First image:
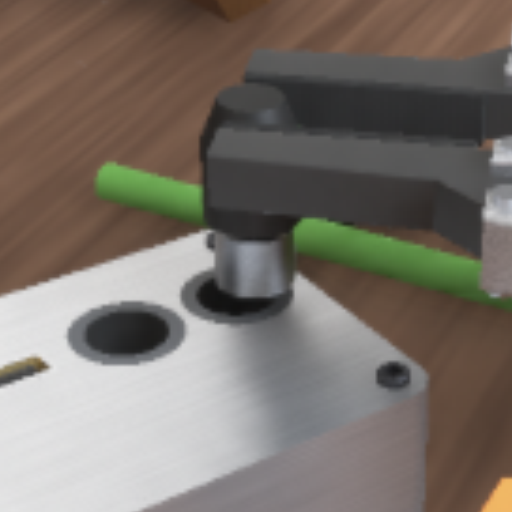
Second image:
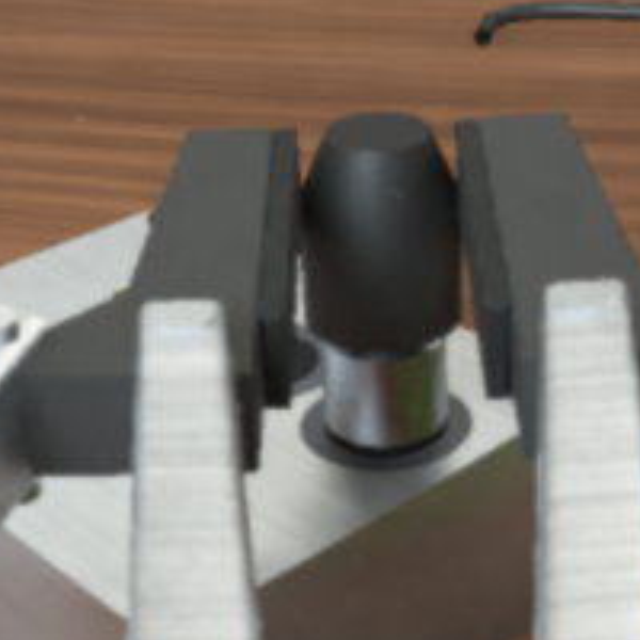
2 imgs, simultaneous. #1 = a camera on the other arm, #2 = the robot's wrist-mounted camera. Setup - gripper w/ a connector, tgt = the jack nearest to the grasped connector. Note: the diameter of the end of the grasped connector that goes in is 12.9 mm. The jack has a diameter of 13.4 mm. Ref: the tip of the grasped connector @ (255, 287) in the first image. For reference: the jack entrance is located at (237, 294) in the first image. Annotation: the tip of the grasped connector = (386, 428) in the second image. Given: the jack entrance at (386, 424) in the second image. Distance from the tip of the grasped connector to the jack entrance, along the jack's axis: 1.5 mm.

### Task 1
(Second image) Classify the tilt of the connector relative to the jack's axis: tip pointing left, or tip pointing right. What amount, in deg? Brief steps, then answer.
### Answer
Tip at (386, 428)
30 mm back along its center line: (378, 172)
If it were straight, that would be at (374, 173)
The difference has a component of 4.0 px right
At about 10.15 px/mm, that's 4.0 / 10.15 = 0.4 mm
Its upper end leans asin(0.4 / 30) = 1° that way, so its tip points left
=> left, 1°

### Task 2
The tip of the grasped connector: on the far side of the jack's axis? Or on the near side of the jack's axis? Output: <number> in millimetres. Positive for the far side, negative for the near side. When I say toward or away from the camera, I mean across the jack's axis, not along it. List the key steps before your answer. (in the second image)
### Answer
The second image: tip at (386, 428), jack at (386, 424)
The first image: tip at (255, 287), jack at (237, 294)
Let g be the gap along the axis, d the offset away from the second image's camera, and s the offset to the right in the second image
s ≈ 0.0 mm
In the second image it looks -0.4 mm out along the axis: 0.84 g + 0.54 d = -0.4
In the first image it looks 3.1 mm across the axis (right is positive): -0.98 d + 0.21 s = 3.1
Solving: g = 1.6 mm, d = -3.2 mm
=> -3.2
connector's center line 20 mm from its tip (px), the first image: (252, 180)
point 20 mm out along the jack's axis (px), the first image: (233, 188)
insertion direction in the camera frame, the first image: [-0.06, 0.85, 0.53]
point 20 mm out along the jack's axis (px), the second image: (378, 261)
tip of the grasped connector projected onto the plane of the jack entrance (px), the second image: (387, 439)
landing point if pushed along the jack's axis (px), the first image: (255, 295)
